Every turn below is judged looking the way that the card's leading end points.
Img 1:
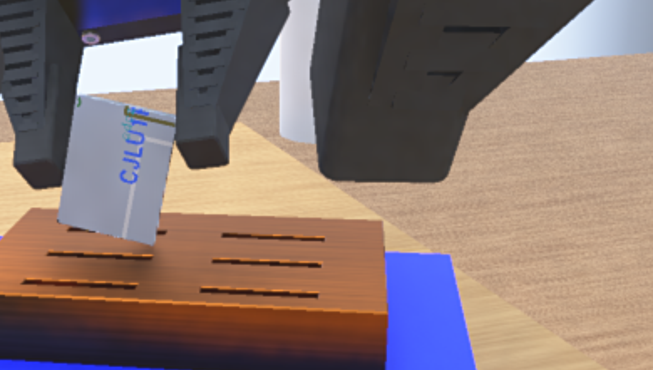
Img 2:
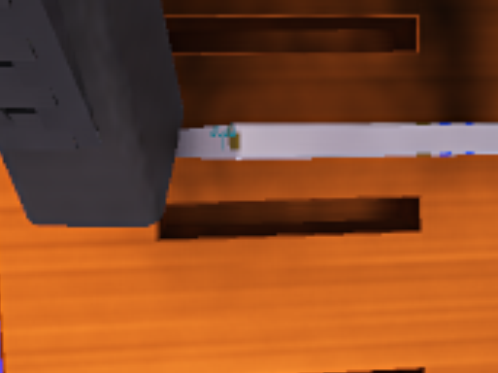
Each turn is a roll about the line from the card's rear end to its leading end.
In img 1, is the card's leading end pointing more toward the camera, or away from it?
Away
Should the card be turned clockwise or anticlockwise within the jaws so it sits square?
Clockwise
